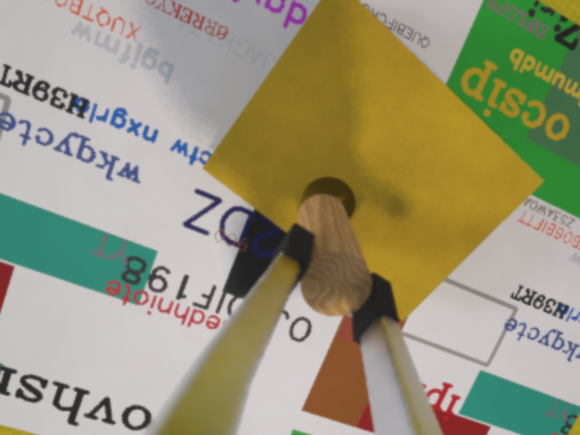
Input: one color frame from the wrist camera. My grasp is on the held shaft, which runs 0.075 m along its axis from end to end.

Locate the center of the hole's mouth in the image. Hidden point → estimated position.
(328, 203)
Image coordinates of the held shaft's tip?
(322, 218)
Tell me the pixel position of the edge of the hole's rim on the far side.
(325, 229)
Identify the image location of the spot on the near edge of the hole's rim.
(331, 177)
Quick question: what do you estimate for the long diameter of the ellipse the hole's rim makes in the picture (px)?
54 px
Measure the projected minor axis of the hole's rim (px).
53 px
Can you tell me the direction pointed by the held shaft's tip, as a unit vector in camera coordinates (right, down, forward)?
[-0.11, -0.40, 0.91]
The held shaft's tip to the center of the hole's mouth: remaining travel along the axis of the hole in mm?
Can't tell exactly from this far: about 0 to 18 mm. A closer look would help.
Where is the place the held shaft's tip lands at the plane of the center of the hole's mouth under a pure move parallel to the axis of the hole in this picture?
(323, 211)
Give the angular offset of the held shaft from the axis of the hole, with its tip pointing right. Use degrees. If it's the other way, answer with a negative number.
-6
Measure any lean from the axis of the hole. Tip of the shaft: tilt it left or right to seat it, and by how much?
Right by 6°
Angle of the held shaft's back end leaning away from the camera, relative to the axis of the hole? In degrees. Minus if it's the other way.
-1
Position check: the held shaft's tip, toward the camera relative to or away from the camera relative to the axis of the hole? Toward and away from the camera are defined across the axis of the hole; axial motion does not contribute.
Away
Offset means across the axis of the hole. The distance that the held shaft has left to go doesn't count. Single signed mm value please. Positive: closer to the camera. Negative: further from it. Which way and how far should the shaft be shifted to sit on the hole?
4
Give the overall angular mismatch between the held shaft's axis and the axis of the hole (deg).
6°
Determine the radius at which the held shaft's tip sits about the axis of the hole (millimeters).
5 mm
